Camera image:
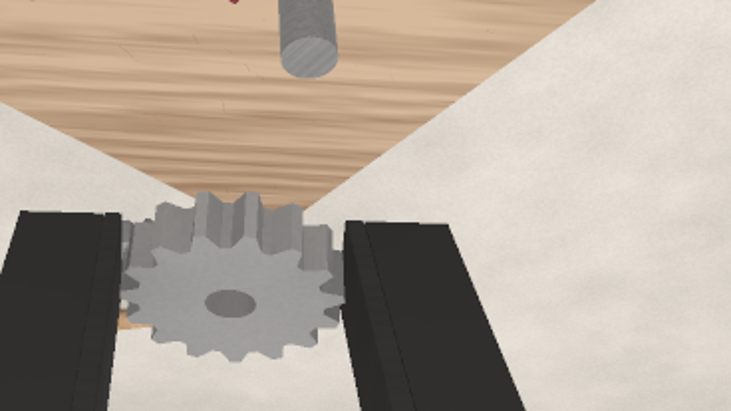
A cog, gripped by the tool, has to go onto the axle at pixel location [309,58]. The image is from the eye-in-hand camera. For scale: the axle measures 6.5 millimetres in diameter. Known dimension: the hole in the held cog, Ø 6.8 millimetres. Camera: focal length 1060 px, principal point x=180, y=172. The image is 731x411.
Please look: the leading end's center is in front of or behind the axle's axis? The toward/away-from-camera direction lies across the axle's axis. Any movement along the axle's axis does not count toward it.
behind
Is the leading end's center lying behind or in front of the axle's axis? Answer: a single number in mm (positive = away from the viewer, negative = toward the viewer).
35
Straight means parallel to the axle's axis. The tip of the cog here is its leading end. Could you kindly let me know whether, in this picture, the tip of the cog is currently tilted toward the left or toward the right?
The tip is tilted toward the right.
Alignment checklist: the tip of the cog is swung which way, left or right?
right
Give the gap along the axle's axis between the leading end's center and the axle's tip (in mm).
3 mm
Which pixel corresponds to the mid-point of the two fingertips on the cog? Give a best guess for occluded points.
x=231, y=254
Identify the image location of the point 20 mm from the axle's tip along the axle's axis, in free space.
x=319, y=195
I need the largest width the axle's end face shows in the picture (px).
58 px
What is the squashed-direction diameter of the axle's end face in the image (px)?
41 px
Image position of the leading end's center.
x=233, y=259
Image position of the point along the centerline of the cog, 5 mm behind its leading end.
x=231, y=289
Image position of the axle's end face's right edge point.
x=338, y=57
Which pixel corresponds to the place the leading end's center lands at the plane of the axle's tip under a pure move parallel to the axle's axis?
x=233, y=244
